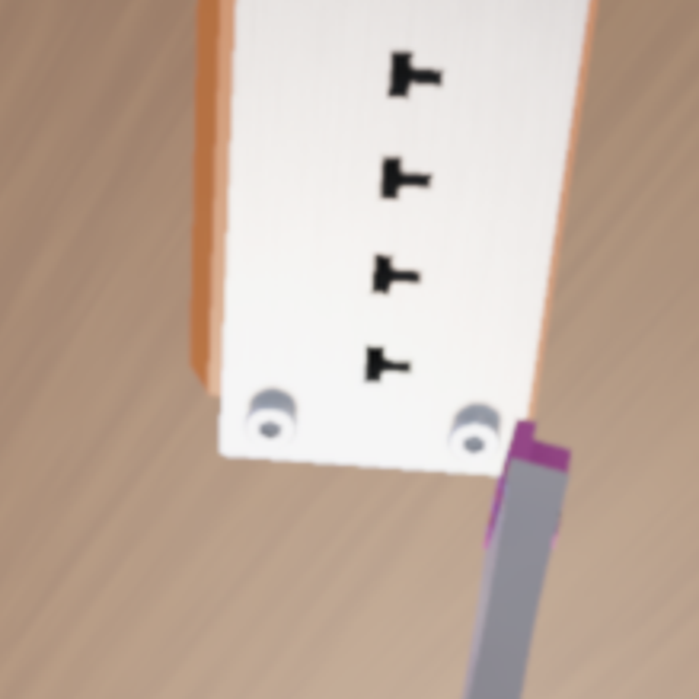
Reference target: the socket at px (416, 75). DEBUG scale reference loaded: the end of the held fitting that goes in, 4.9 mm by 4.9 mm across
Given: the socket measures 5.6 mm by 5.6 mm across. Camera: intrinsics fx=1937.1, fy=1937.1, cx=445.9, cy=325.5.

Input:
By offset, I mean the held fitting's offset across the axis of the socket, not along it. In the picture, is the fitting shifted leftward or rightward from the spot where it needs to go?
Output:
It's shifted rightward.
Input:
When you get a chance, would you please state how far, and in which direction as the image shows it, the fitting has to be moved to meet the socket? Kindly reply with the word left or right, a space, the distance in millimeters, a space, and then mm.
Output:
left 10.1 mm
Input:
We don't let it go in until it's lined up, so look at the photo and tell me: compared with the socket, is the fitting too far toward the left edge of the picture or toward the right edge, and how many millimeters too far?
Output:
Toward the right edge, 10.1 mm
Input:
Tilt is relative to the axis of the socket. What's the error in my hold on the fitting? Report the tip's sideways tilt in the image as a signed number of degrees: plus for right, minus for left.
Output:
9°
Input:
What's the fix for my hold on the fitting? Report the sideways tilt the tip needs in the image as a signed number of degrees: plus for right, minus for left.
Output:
-9°
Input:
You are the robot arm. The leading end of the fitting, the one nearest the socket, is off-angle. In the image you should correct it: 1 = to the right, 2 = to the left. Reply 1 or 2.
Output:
2
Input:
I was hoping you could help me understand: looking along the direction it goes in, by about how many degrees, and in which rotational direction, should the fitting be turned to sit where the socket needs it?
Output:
7° counterclockwise
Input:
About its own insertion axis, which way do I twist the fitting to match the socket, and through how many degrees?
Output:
Counterclockwise, through 7 degrees.
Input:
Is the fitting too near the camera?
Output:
No
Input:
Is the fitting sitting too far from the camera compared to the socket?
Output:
Yes
